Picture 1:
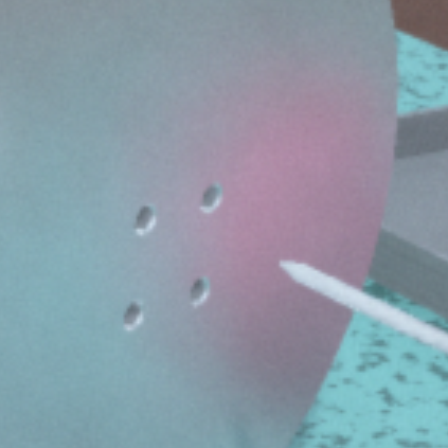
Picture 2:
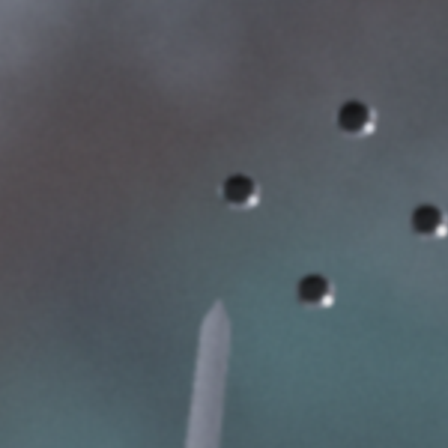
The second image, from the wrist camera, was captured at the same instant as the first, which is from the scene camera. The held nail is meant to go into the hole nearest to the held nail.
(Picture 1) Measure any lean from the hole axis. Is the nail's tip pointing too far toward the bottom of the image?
No
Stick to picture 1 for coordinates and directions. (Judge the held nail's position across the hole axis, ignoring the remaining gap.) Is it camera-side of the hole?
Yes.
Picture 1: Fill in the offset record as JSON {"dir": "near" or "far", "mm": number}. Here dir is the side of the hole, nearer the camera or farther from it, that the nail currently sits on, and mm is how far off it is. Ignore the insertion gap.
{"dir": "near", "mm": 3.7}
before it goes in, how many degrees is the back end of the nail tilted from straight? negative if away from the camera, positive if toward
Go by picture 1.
+6°
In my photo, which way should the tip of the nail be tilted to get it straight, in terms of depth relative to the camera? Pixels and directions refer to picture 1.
Toward the camera
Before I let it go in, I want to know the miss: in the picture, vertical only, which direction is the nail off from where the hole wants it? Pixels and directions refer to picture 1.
Up
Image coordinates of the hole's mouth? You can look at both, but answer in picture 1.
(146, 219)
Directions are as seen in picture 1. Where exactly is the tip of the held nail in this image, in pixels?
(279, 262)
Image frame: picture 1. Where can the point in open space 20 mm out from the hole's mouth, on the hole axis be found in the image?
(233, 254)
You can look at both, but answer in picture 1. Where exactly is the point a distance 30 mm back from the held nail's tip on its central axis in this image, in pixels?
(405, 323)
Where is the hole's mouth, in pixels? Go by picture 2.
(239, 191)
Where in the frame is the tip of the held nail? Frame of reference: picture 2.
(219, 302)
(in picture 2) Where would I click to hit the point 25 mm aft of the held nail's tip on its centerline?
(203, 442)
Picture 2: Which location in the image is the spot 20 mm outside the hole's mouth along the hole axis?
(247, 261)
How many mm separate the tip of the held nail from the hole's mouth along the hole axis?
31.9 mm
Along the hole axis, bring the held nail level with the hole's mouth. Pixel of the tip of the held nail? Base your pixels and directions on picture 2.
(210, 183)
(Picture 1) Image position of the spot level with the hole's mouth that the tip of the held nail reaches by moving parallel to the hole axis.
(139, 205)
